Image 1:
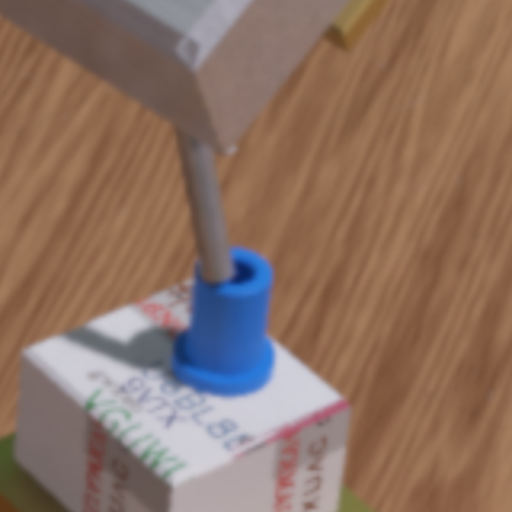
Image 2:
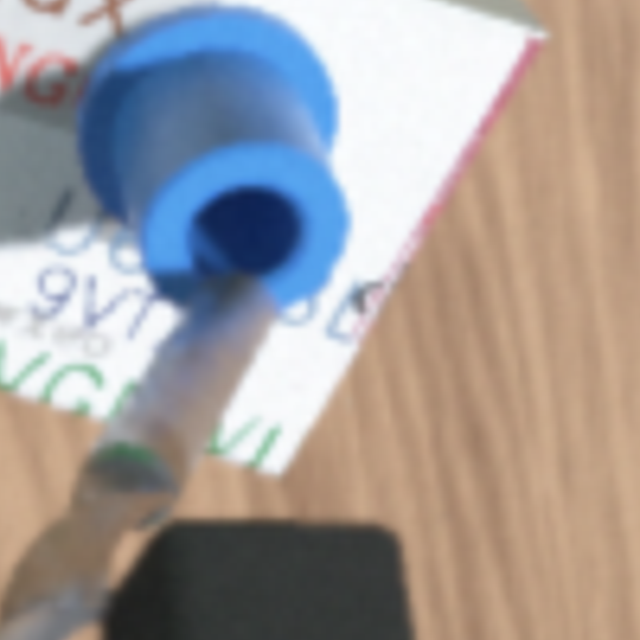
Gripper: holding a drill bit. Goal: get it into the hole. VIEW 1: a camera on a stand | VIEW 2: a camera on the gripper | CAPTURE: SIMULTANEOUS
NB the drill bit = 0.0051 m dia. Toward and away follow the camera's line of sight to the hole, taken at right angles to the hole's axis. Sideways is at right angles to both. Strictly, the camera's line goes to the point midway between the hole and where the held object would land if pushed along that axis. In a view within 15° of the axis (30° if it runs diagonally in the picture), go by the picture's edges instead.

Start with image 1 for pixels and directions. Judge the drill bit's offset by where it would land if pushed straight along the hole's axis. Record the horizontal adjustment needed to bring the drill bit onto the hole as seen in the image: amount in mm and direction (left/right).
2.1 mm right
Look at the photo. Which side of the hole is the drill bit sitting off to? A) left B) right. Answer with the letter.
A
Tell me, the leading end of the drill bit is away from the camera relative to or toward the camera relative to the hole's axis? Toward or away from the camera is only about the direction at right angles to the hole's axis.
toward
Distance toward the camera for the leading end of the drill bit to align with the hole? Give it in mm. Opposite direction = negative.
-3.7
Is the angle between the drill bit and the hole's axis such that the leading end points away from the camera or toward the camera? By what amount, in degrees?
toward, 14°
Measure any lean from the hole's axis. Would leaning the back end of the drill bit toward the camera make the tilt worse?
No
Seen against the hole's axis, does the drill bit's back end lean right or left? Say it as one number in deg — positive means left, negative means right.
+15
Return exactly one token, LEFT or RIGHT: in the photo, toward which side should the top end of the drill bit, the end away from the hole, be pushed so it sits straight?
RIGHT
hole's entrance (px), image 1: (233, 269)
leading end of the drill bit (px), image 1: (218, 278)
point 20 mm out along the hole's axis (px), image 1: (245, 162)
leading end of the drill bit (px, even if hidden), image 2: (234, 309)
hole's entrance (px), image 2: (244, 238)
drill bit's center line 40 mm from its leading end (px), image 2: (54, 605)
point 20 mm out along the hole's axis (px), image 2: (301, 401)
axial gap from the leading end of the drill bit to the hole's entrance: 0.9 mm
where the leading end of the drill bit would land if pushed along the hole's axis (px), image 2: (232, 302)
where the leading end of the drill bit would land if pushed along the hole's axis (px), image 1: (218, 282)
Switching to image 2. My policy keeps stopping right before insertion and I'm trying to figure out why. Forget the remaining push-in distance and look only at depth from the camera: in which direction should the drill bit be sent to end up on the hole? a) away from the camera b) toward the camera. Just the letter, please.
b
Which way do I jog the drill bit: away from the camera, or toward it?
toward
